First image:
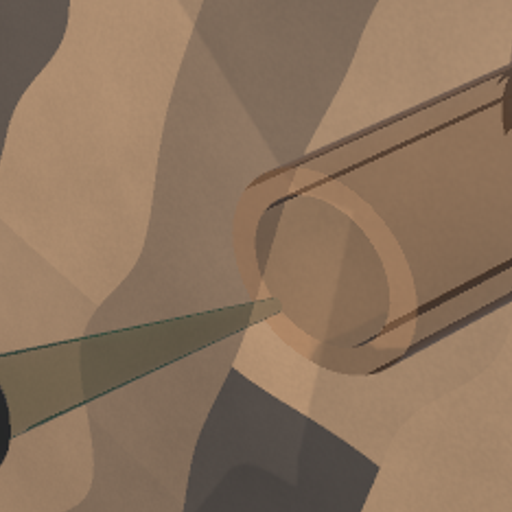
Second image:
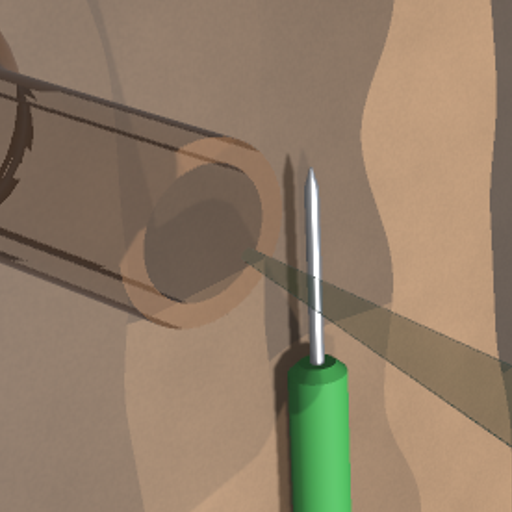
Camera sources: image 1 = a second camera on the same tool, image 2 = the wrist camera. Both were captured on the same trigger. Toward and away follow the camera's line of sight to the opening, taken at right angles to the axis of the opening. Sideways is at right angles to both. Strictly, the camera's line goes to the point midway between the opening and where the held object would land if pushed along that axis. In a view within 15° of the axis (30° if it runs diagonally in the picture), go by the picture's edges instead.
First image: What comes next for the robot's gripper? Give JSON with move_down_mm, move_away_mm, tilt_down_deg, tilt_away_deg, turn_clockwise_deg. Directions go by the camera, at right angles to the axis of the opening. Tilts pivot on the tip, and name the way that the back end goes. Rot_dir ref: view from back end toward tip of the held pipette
{"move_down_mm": -0.9, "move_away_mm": 0.5, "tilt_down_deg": 5, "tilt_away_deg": 9, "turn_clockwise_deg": 0}
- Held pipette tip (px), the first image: (275, 305)
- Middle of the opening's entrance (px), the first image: (319, 271)
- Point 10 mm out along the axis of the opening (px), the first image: (237, 311)
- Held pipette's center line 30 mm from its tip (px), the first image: (18, 390)
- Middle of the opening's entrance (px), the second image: (205, 233)
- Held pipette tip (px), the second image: (246, 254)
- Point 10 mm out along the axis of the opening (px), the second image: (282, 259)
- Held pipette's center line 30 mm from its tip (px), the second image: (504, 400)
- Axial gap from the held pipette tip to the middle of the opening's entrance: 7 mm
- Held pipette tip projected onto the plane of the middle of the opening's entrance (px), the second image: (196, 236)
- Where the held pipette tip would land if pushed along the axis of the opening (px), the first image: (329, 278)
